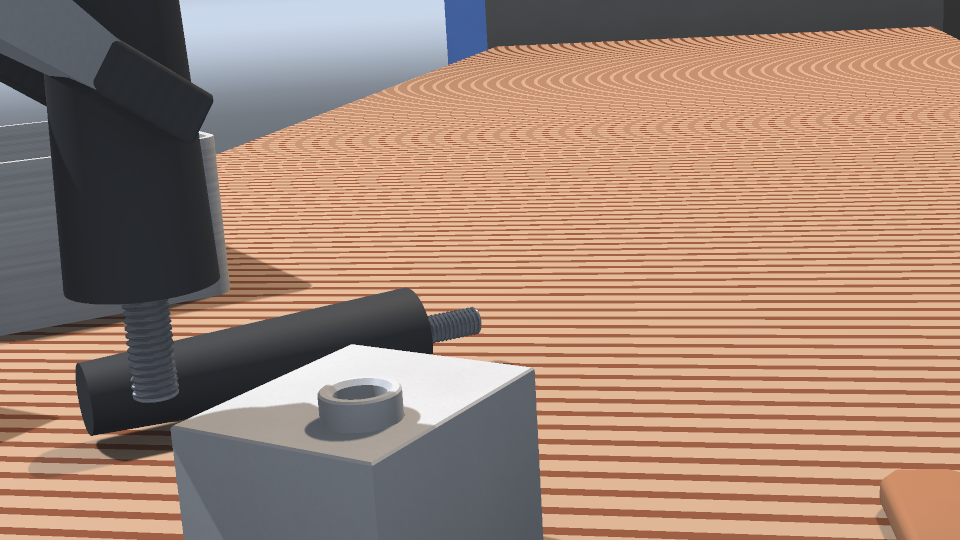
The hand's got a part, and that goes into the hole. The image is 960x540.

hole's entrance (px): [359, 388]
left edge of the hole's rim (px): [332, 391]
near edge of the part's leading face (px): [155, 402]
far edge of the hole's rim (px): [356, 380]
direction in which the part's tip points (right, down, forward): [0.05, 0.97, 0.24]
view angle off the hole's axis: 72 deg
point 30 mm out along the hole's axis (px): [344, 214]

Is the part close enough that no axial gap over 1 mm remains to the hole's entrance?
yes
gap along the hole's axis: 0 mm
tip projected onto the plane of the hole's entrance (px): [156, 396]

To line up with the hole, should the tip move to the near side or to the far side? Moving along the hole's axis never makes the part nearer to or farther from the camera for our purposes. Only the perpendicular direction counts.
near side

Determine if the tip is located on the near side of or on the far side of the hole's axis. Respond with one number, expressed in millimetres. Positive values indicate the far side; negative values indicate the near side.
9
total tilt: 0 deg
